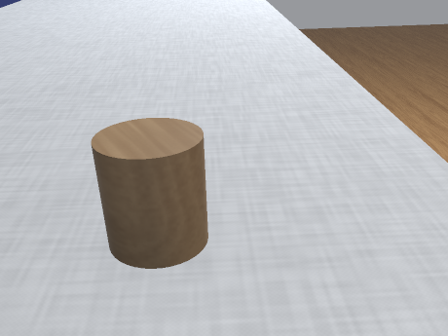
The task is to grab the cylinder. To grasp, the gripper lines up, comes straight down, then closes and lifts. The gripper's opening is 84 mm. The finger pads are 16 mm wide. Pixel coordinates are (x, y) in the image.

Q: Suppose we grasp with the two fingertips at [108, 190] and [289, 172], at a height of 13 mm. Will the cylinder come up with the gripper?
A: No
